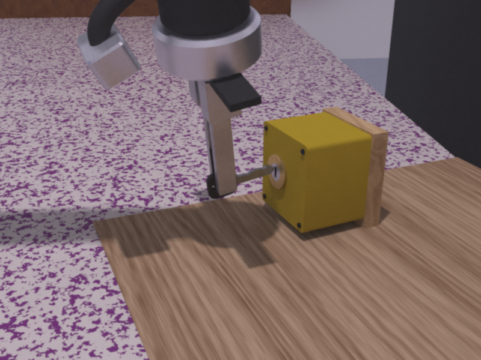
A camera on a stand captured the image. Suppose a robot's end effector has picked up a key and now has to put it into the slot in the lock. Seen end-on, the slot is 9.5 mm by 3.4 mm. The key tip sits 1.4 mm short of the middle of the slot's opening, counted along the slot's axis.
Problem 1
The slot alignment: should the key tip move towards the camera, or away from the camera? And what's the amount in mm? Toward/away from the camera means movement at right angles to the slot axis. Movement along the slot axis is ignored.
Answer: Away, 0.5 mm
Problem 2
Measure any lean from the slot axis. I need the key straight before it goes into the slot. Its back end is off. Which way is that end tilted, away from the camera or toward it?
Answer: Away from the camera.
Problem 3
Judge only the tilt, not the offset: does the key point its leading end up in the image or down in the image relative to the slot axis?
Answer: Up
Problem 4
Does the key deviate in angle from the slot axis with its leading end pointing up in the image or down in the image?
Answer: Up
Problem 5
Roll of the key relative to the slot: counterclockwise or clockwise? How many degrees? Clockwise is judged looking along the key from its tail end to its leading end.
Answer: Can't tell exactly from this view: somewhere between 35° clockwise and 9° counterclockwise. I'd look again from closer, or from another side.
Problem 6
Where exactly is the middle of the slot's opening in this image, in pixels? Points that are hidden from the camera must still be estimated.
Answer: (275,172)
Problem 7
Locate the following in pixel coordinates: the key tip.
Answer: (273,167)
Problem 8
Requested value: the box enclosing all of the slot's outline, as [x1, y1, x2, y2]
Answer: [274, 165, 276, 178]
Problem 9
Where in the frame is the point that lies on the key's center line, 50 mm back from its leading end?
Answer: (216,185)
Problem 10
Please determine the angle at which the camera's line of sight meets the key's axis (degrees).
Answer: 72°
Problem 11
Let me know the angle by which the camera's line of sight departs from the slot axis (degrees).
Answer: 63°
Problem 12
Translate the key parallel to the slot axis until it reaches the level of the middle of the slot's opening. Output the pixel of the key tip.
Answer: (274,167)
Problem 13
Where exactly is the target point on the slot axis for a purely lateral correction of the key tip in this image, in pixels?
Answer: (273,172)
